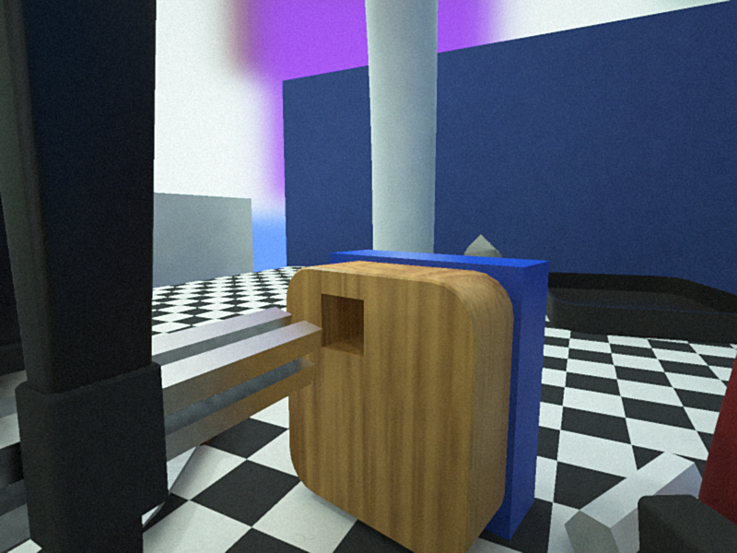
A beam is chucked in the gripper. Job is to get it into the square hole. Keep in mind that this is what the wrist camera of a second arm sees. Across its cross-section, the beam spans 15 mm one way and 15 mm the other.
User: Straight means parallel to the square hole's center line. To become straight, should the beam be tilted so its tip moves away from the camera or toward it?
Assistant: It should be tilted so its tip moves toward the camera.
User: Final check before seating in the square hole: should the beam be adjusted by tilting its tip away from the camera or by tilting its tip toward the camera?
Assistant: It should be adjusted by tilting its tip 9° toward the camera.
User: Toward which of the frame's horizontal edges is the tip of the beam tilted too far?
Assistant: Toward the top edge
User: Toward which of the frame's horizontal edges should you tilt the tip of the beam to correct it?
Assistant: Toward the bottom edge
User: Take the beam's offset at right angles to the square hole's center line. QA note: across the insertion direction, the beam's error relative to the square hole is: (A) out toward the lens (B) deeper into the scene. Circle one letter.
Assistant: B
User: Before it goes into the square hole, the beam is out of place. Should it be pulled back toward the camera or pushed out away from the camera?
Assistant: Pulled back
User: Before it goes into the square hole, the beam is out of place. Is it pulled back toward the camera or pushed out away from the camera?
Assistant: Pushed out
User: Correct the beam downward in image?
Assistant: No
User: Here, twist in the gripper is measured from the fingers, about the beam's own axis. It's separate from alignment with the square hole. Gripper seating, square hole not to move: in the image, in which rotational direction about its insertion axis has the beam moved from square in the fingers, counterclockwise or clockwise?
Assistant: Clockwise
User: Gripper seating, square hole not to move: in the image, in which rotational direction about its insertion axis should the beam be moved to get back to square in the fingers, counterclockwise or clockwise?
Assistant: Counterclockwise
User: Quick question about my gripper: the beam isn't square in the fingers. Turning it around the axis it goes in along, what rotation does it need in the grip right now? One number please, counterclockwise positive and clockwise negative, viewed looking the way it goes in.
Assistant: 15°
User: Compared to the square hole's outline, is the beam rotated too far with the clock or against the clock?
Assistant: with
